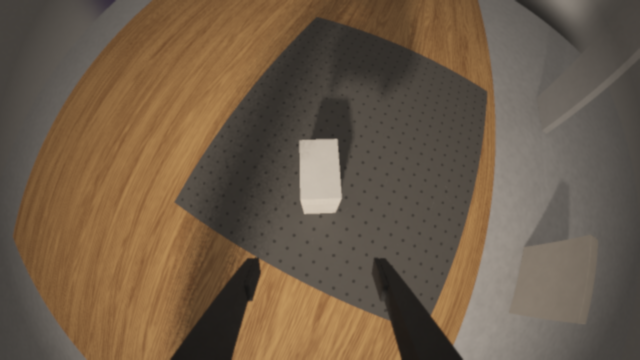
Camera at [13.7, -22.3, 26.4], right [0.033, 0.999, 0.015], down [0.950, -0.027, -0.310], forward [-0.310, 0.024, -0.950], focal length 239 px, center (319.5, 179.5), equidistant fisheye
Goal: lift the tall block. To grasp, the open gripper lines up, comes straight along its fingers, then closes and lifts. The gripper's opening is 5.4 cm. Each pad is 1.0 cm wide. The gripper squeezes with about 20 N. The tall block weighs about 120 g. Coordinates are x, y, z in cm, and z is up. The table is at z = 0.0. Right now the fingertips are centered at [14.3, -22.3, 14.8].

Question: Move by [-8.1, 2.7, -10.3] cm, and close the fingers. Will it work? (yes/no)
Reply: no

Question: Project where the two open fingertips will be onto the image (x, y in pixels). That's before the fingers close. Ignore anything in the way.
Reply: [313, 174] and [368, 174]

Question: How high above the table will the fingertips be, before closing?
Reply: 4.6 cm

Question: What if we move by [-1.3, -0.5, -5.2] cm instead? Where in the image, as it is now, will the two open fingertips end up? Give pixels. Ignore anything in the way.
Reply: [270, 244] and [347, 245]

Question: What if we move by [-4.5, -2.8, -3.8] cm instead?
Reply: [234, 195] and [312, 196]
